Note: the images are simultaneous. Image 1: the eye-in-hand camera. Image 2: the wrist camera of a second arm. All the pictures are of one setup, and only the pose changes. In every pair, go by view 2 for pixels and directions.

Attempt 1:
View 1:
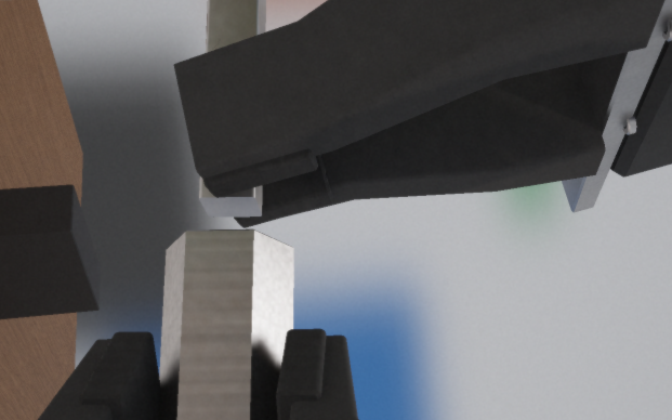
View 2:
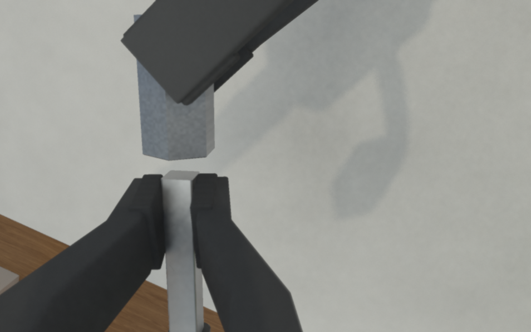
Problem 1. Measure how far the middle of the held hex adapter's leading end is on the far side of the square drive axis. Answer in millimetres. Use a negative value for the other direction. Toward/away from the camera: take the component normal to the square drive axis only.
0.0
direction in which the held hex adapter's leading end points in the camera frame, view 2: [-0.02, 0.96, 0.27]

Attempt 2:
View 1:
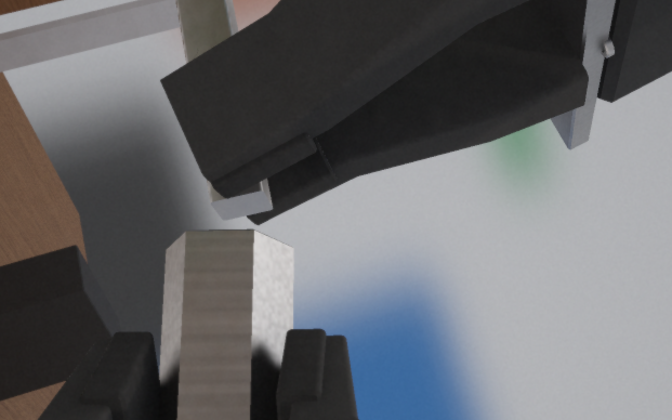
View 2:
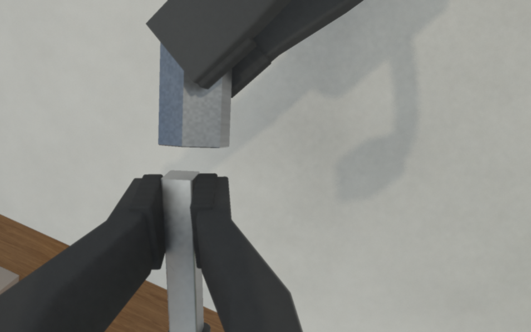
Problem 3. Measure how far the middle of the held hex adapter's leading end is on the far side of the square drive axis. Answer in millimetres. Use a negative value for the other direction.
1.6
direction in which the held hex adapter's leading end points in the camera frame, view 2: [-0.04, 1.00, 0.08]

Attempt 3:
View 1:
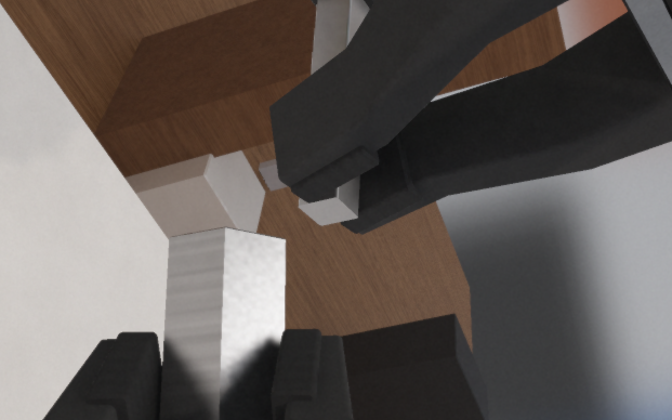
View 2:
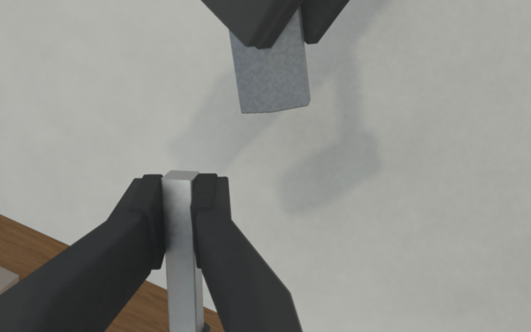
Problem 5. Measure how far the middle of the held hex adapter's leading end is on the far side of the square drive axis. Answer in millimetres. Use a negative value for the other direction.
-4.2
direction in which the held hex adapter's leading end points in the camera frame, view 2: [0.14, 0.96, 0.24]
